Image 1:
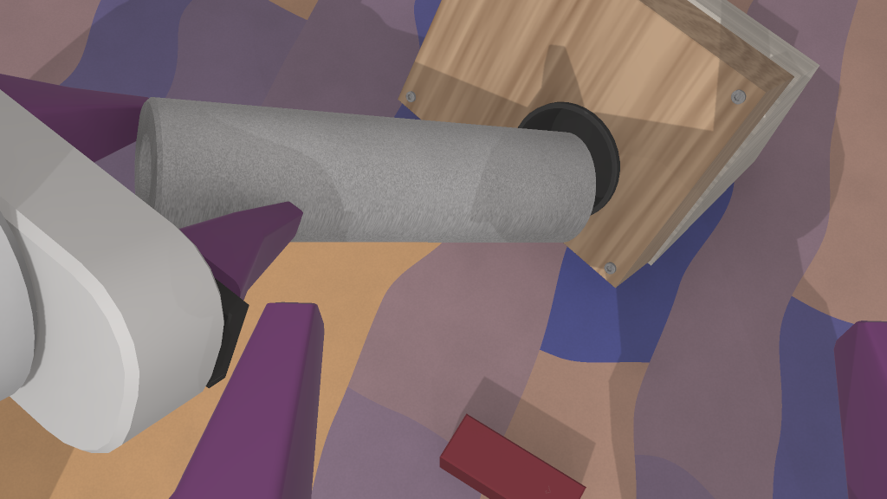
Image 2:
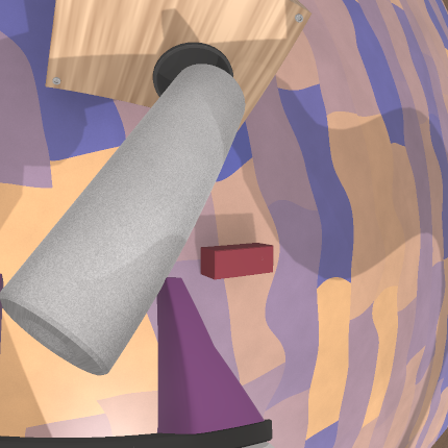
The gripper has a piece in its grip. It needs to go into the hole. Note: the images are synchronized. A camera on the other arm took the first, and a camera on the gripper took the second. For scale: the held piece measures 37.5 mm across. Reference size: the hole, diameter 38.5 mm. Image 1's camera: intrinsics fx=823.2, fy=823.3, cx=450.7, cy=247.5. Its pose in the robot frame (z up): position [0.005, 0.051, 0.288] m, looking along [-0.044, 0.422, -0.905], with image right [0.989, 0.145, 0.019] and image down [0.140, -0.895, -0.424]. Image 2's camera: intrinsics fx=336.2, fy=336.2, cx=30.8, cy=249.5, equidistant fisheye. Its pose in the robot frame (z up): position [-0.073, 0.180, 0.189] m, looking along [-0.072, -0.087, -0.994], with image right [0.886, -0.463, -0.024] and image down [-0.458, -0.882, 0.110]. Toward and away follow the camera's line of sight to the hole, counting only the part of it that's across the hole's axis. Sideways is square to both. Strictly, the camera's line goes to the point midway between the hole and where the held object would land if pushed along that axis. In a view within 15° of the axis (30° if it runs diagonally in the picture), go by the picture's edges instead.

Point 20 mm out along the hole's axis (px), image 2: [202, 105]
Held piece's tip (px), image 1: [560, 187]
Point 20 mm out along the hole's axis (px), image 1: [531, 177]
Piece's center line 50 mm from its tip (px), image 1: [430, 181]

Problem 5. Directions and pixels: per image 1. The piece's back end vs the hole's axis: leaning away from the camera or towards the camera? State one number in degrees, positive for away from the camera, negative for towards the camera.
17

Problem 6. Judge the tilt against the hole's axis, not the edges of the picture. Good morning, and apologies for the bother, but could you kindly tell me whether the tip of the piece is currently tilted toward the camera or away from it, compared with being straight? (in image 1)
Toward
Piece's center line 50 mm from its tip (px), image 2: [174, 155]
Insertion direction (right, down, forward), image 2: [0.15, -0.89, 0.44]
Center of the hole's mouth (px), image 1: [561, 163]

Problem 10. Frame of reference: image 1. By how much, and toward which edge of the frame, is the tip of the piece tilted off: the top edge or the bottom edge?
23° toward the bottom edge
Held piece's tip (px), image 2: [208, 99]
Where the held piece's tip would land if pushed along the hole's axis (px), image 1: [573, 181]

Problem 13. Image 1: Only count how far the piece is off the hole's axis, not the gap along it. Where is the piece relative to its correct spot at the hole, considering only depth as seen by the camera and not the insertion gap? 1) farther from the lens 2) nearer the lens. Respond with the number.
2

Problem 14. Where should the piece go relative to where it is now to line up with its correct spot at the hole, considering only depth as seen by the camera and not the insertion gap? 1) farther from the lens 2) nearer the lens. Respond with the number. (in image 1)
1
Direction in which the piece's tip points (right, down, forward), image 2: [0.60, -0.73, 0.33]
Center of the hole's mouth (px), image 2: [194, 80]
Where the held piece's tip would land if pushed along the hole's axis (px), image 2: [204, 88]
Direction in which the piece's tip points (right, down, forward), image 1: [0.87, 0.00, 0.49]
